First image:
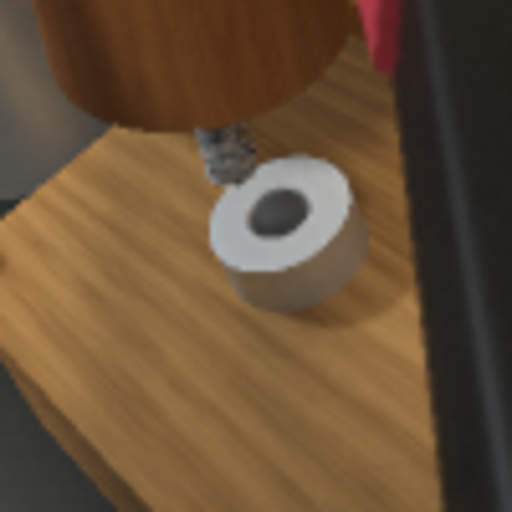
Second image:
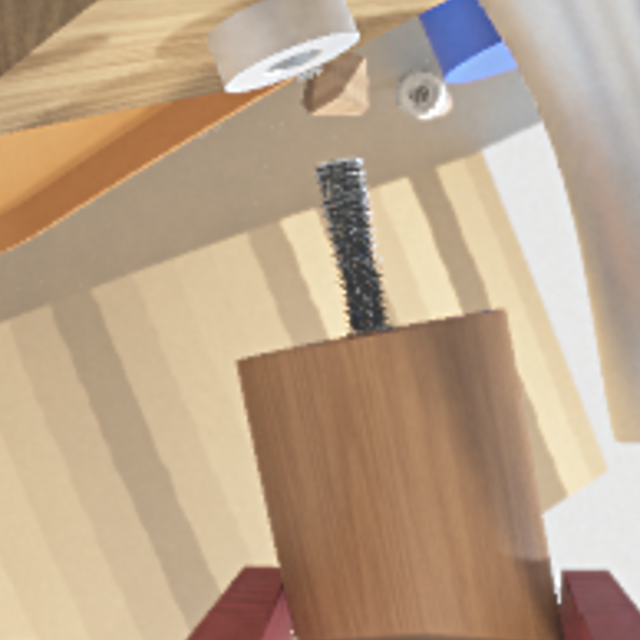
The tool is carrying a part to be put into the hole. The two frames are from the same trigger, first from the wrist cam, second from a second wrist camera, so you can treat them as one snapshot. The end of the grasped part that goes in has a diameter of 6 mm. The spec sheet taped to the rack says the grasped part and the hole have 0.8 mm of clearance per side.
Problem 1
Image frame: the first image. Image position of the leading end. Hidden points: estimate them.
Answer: [232, 169]
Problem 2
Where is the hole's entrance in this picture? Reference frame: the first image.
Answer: [278, 212]
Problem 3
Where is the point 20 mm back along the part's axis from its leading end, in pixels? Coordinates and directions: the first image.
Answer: [198, 28]
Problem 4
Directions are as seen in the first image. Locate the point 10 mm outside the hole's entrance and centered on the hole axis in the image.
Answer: [247, 151]
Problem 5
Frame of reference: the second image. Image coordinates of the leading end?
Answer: [337, 161]
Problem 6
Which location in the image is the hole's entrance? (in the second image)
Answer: [292, 62]
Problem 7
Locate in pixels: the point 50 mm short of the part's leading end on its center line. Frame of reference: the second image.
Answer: [418, 578]
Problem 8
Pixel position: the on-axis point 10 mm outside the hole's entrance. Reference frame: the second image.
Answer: [322, 136]
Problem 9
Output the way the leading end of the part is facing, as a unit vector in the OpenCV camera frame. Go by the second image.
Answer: [-0.19, -0.98, -0.09]
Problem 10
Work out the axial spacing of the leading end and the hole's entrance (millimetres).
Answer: 14 mm
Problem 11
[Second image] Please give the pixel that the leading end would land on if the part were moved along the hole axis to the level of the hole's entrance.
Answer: [292, 50]
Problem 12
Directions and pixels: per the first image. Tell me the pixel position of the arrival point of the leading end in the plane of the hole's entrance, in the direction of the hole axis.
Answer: [278, 259]
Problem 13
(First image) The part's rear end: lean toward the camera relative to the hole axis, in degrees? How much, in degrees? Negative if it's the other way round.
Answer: 5
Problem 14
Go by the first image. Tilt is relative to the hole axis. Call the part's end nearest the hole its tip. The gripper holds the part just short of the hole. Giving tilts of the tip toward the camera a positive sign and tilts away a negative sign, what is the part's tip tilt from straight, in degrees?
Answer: -5°
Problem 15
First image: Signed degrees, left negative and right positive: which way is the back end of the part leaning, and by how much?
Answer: +11°
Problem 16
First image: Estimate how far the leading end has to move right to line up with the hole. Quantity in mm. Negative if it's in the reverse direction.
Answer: 2
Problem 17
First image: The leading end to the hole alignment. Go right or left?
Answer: right
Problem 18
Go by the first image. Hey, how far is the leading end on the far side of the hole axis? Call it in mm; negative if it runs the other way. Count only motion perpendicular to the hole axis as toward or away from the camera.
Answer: -7
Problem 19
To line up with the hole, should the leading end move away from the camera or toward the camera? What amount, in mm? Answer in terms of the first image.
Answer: away, 7 mm
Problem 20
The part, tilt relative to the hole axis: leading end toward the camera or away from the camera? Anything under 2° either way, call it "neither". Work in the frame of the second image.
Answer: neither
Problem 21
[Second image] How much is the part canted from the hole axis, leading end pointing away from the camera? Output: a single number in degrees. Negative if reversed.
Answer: 1
